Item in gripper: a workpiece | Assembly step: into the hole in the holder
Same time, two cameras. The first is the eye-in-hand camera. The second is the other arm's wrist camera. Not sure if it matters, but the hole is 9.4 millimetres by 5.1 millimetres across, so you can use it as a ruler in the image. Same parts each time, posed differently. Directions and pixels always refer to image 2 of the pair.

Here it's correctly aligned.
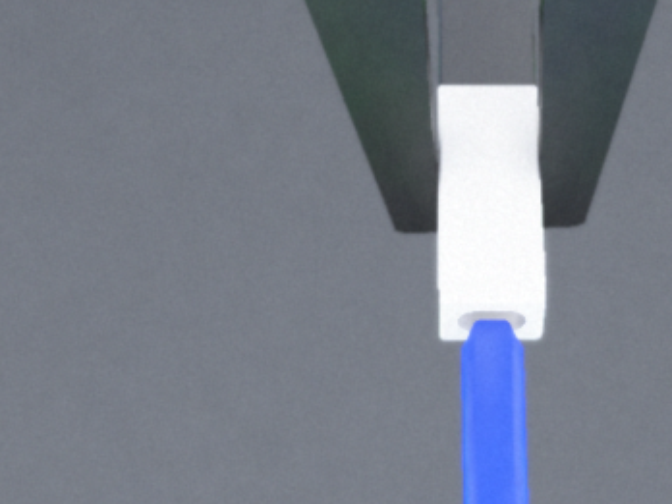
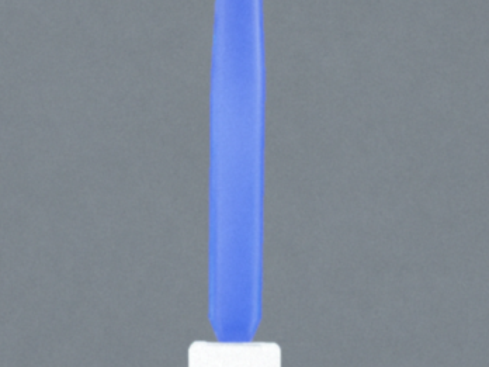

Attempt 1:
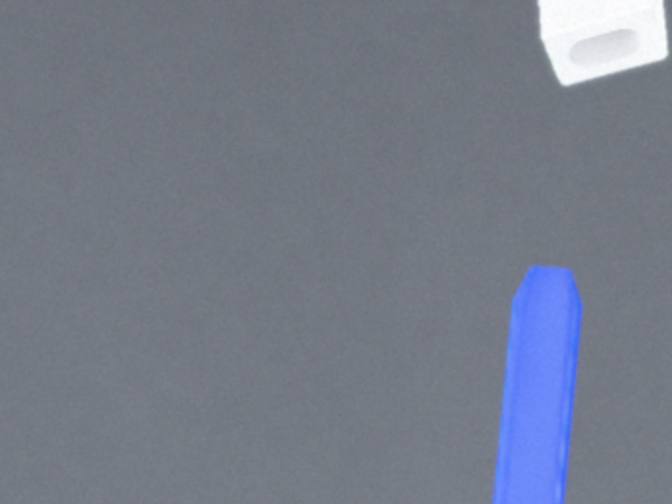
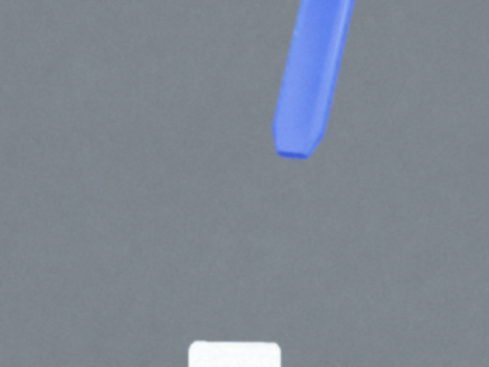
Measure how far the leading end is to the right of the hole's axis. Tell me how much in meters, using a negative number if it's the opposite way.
0.009
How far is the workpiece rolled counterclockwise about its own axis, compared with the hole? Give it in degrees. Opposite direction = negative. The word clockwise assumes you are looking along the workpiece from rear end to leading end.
-18
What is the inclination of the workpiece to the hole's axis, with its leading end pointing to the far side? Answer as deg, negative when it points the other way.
-13
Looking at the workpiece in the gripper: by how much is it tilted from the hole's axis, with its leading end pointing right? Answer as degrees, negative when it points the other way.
-12
